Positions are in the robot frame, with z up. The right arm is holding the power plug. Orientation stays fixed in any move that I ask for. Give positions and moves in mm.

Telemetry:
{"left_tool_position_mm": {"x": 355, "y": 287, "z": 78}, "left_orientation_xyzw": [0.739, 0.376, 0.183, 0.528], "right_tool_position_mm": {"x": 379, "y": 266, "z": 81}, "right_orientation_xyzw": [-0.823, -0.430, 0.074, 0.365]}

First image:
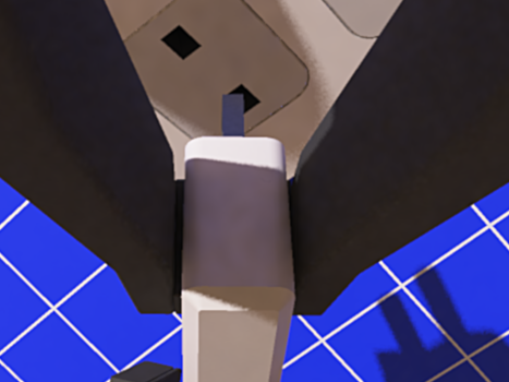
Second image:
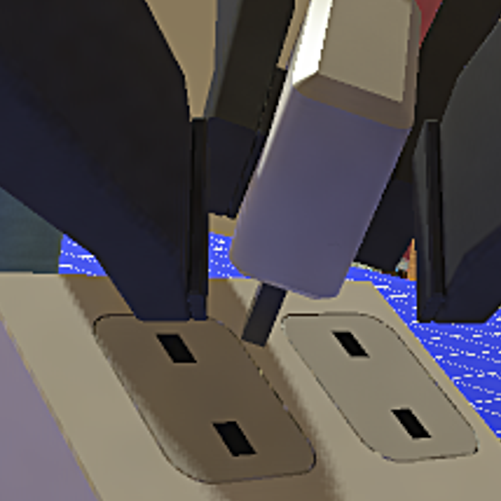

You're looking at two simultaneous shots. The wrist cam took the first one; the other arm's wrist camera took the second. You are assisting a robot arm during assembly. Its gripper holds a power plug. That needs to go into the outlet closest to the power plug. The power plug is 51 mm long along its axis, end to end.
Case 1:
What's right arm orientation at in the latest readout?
[-0.823, -0.430, 0.074, 0.365]
